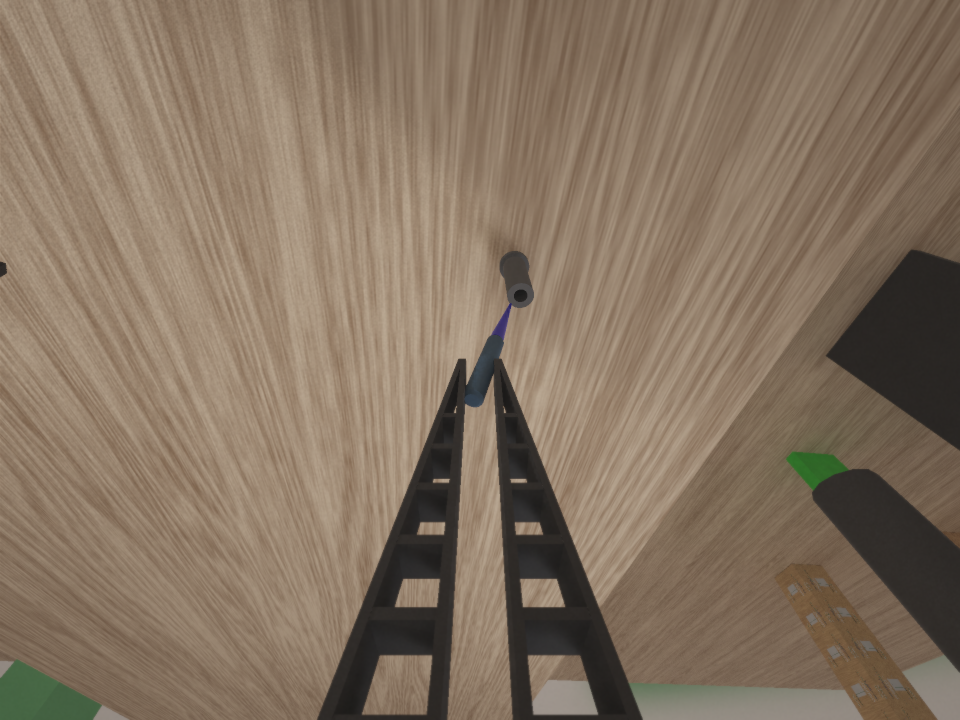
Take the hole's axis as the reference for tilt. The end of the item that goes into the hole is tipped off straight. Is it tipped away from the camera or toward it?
away
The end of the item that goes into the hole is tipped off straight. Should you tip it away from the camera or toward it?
toward
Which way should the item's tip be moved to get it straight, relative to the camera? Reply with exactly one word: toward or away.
toward
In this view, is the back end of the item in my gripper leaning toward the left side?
Yes
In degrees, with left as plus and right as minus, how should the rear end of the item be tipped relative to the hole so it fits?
-12°
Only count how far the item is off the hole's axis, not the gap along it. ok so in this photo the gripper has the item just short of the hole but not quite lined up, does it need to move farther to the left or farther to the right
farther to the right
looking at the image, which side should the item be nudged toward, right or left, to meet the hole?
right
